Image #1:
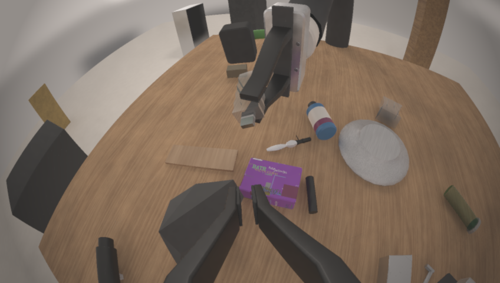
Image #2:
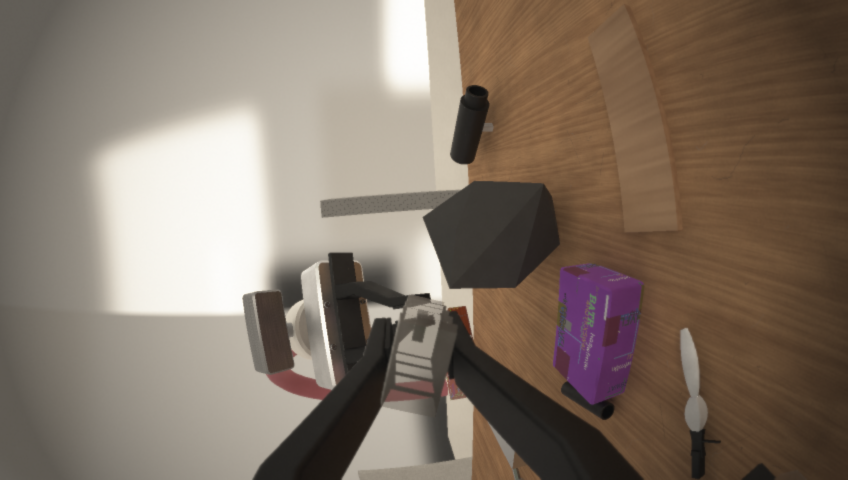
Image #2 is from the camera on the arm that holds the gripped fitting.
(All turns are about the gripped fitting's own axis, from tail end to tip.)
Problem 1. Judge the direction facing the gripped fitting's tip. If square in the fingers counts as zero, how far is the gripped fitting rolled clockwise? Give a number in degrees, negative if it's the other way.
-18
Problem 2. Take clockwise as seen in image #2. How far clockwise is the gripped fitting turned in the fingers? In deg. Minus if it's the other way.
18
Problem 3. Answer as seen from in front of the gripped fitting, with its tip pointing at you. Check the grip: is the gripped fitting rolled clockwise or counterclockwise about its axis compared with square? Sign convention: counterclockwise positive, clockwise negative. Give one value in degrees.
18
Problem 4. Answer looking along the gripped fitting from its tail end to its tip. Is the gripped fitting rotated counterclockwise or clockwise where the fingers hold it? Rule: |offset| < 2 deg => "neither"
clockwise
